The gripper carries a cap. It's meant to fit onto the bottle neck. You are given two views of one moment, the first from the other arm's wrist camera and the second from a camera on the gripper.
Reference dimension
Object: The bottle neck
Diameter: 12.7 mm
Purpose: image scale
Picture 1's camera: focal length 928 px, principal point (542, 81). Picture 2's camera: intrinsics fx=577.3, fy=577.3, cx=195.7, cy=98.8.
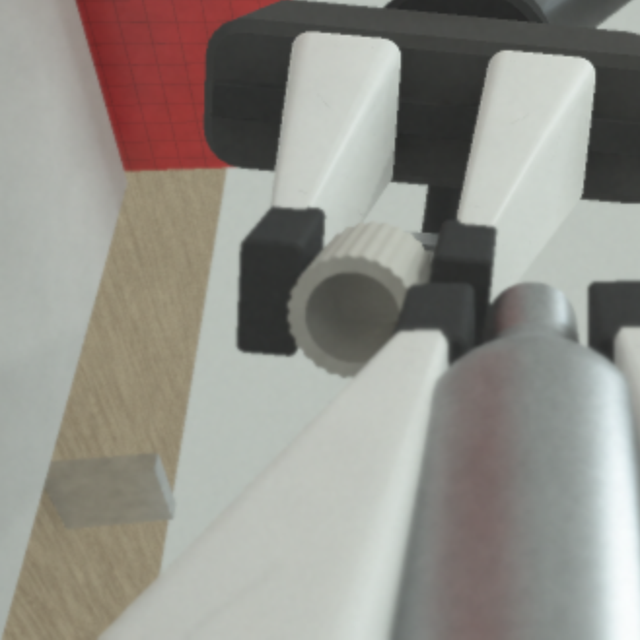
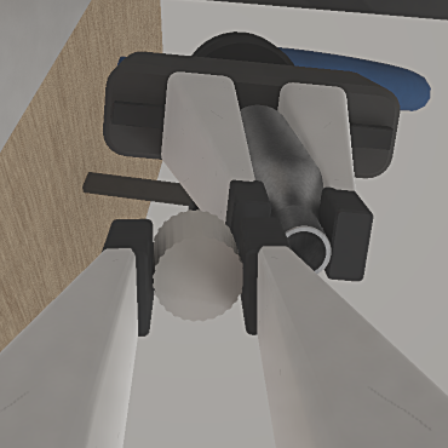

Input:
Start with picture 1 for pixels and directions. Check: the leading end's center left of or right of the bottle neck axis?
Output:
left

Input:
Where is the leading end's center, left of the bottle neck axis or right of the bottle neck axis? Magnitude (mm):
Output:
left, 24 mm

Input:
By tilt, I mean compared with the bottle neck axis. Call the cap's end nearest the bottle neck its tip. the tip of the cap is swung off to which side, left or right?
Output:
left

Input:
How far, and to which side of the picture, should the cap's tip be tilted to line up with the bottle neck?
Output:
5° to the right
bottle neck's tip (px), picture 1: (530, 324)
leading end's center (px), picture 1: (352, 318)
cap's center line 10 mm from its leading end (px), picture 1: (370, 289)
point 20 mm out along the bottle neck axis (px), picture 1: (530, 268)
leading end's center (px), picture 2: (193, 248)
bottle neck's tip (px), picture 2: (303, 252)
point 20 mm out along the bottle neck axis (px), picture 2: (322, 300)
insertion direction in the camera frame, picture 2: [0.00, -0.19, 0.98]
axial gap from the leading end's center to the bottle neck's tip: 1 mm
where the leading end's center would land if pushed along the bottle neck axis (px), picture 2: (193, 246)
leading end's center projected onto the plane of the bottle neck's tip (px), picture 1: (351, 320)

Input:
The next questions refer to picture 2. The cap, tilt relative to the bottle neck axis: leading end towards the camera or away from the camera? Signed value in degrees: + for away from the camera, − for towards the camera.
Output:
-1
